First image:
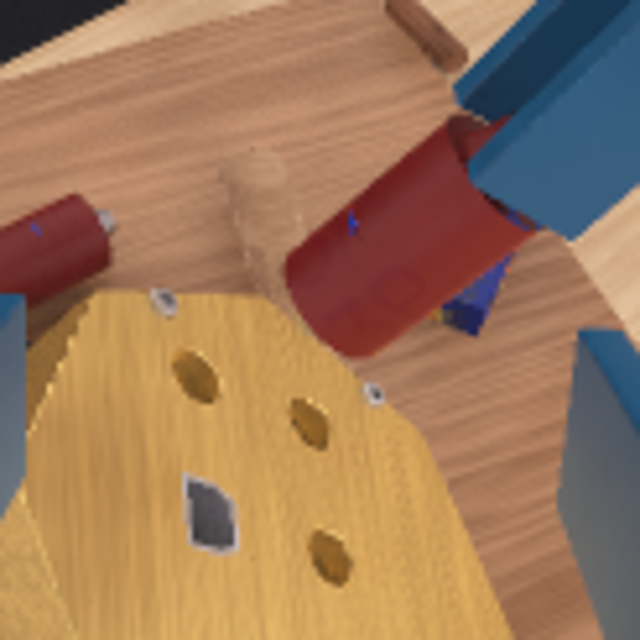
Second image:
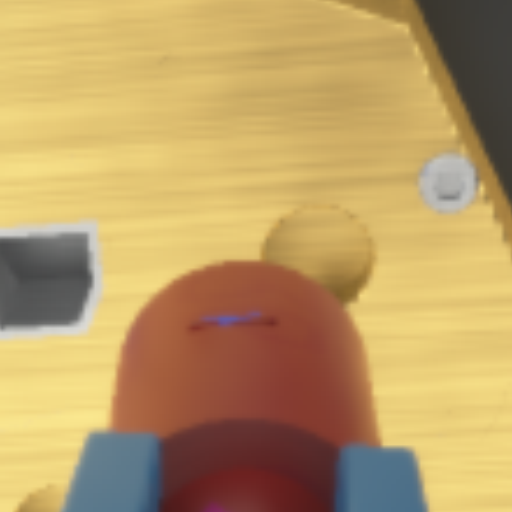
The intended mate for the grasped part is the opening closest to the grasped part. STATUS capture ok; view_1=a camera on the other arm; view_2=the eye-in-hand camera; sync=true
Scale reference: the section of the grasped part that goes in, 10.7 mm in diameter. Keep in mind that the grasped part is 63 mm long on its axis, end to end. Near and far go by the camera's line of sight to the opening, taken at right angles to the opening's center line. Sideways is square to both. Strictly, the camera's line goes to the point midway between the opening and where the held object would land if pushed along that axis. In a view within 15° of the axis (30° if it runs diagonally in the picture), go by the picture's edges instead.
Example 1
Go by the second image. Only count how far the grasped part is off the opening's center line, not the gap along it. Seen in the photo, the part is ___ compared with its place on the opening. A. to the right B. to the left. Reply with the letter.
B

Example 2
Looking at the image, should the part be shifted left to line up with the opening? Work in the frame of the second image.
No

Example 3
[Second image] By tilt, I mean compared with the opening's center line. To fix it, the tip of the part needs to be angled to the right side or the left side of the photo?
It needs to be angled to the right side.

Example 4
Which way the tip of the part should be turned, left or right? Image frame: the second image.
It should be turned to the right.

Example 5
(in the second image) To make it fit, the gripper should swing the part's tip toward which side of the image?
Right
